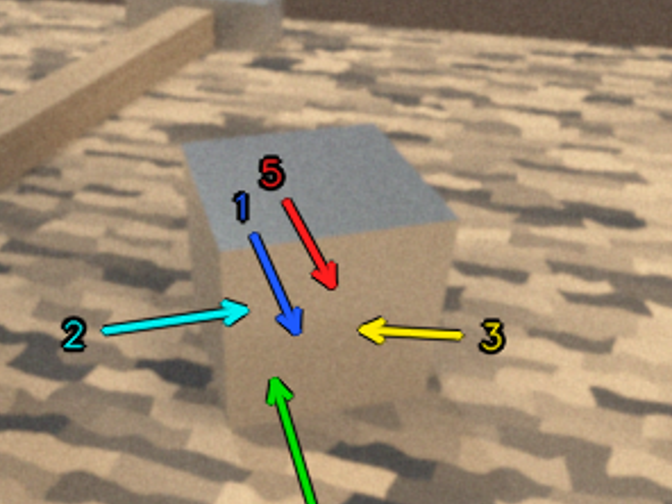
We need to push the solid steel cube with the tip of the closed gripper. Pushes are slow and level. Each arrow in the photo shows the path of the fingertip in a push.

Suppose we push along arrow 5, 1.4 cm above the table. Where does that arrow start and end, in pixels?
From [286, 202] to [332, 285]

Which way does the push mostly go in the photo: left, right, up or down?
down

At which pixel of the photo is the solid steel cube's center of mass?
[303, 270]

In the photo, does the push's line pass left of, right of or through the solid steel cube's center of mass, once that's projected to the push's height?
Right of it

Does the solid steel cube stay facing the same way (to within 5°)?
No.
